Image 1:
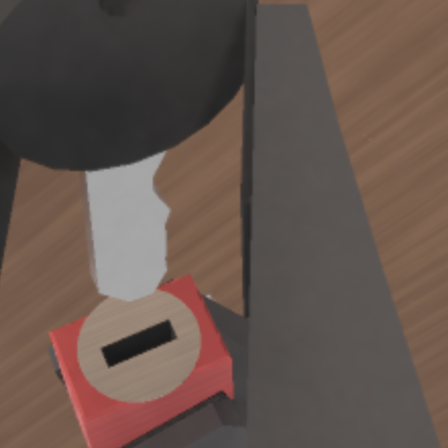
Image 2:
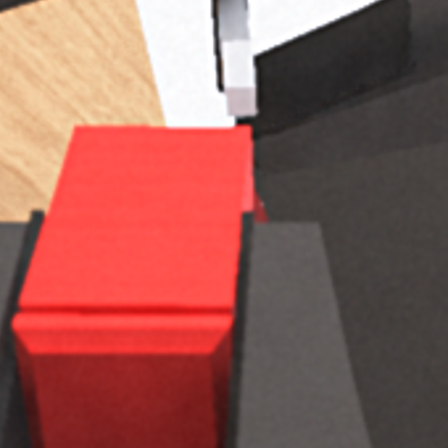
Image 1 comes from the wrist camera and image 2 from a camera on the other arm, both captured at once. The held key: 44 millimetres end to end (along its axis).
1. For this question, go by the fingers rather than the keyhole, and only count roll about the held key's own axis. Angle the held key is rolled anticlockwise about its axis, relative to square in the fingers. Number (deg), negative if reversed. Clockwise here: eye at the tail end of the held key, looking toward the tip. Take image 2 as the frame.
25
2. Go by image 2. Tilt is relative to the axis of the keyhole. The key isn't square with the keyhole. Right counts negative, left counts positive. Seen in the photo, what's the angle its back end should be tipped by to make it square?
-5°
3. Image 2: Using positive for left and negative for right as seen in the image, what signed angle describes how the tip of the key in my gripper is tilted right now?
-5°
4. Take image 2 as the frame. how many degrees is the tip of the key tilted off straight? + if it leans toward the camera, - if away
+6°
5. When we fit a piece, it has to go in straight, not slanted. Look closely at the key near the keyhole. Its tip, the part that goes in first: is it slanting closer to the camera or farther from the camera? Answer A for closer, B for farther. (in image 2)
A
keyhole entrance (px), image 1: (139, 343)
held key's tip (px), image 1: (136, 288)
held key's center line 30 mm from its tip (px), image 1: (122, 68)
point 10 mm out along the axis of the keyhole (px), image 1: (131, 303)
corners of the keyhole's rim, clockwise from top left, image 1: (100, 348), (169, 319), (178, 338), (108, 368)
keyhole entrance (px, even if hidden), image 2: (171, 231)
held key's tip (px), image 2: (241, 100)
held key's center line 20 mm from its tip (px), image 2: (231, 19)
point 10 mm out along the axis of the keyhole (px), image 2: (183, 161)
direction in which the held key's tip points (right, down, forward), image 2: [0.11, 0.51, -0.86]
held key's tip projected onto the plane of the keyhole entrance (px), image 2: (225, 231)
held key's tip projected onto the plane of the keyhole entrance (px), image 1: (152, 372)
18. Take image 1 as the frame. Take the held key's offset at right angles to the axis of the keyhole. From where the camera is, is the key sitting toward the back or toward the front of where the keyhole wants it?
front
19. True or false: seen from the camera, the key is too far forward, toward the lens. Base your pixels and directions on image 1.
True
